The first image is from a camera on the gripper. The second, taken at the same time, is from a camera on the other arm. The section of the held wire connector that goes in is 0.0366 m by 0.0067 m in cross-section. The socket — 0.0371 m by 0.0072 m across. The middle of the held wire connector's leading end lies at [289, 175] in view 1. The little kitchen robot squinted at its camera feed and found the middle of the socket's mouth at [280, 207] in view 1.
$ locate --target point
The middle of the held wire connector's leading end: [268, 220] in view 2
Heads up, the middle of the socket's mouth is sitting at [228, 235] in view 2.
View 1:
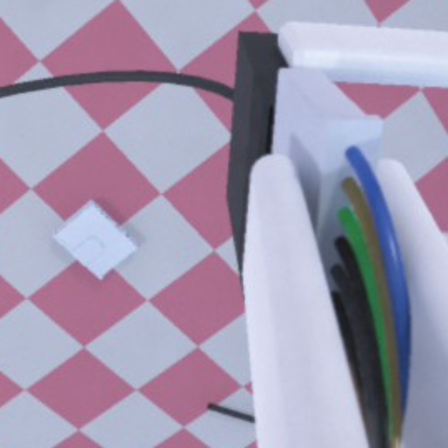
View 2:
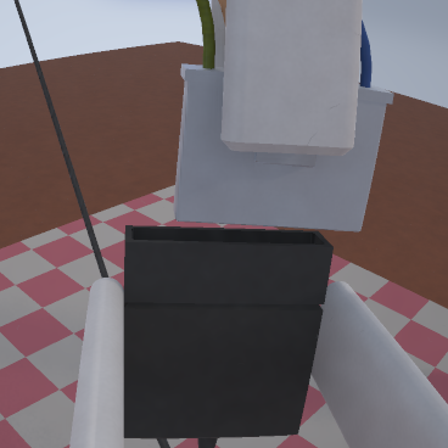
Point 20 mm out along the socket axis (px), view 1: [298, 267]
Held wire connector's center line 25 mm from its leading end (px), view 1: [333, 246]
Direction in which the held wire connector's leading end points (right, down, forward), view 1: [-0.17, -0.33, 0.93]
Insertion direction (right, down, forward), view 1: [-0.08, -0.35, 0.93]
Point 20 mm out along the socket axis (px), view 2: [237, 132]
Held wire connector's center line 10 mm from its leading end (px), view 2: [276, 170]
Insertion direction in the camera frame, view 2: [-0.04, 0.94, 0.35]
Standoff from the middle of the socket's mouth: 3 mm
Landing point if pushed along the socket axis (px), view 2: [267, 237]
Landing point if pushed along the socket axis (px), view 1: [286, 167]

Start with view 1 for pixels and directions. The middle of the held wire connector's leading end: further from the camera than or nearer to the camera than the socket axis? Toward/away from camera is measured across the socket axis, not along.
Nearer

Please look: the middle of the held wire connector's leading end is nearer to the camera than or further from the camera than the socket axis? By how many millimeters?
Nearer, 7 mm

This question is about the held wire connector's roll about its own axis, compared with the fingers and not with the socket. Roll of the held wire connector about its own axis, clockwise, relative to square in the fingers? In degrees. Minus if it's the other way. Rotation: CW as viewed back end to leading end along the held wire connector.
0

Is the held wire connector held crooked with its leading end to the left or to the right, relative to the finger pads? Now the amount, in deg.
Left, 8 deg

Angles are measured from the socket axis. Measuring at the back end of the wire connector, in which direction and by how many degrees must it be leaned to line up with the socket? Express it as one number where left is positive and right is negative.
+5°

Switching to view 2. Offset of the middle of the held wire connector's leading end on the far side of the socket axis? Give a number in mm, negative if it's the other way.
+2

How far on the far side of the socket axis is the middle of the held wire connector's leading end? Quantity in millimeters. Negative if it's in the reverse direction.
+2
